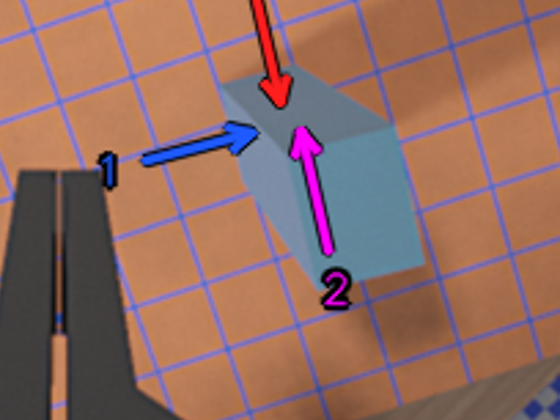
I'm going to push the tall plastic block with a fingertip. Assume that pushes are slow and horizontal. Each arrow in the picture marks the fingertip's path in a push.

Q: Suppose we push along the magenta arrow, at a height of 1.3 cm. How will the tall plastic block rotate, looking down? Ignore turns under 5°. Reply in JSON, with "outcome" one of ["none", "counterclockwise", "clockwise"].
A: {"outcome": "counterclockwise"}
